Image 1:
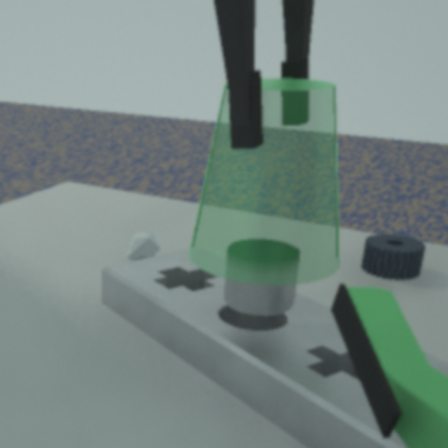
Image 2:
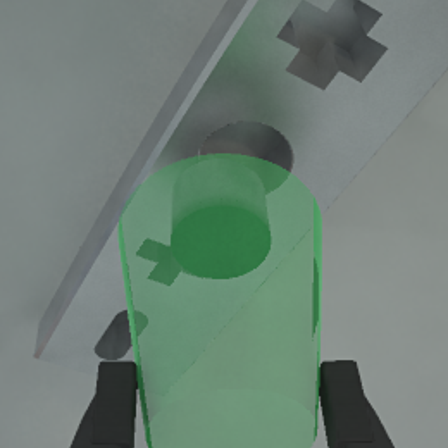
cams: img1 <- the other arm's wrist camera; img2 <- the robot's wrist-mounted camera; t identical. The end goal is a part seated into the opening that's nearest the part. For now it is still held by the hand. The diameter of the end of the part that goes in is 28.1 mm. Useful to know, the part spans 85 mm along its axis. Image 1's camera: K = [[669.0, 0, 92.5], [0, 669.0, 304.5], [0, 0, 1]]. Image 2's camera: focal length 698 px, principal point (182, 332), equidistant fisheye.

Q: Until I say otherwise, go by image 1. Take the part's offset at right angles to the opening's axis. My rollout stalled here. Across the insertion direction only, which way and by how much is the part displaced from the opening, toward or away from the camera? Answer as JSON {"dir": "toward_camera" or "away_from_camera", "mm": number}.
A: {"dir": "toward_camera", "mm": 9.8}

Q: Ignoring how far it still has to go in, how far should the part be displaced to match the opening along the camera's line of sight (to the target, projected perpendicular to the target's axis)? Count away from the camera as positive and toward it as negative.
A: +9.8 mm

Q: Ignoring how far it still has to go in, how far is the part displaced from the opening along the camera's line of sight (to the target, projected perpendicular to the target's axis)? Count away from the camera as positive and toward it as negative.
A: -9.8 mm

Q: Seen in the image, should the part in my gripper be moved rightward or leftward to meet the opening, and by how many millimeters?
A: Leftward, 1.6 mm
